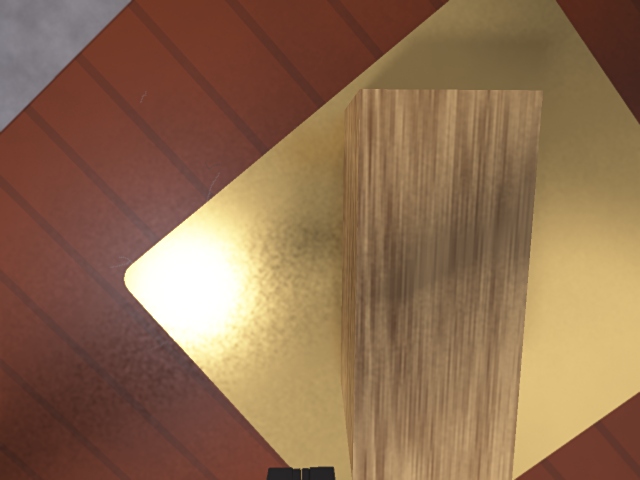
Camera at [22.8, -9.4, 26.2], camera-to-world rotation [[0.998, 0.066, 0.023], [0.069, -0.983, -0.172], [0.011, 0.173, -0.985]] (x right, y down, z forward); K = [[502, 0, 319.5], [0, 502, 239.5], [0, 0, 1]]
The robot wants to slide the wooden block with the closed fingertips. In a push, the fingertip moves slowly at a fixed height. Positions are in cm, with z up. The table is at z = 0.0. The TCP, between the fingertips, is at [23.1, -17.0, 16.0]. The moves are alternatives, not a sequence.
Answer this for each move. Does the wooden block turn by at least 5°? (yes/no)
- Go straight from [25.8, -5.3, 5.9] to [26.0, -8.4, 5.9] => no
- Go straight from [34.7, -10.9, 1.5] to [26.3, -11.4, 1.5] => yes
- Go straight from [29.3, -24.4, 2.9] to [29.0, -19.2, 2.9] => no
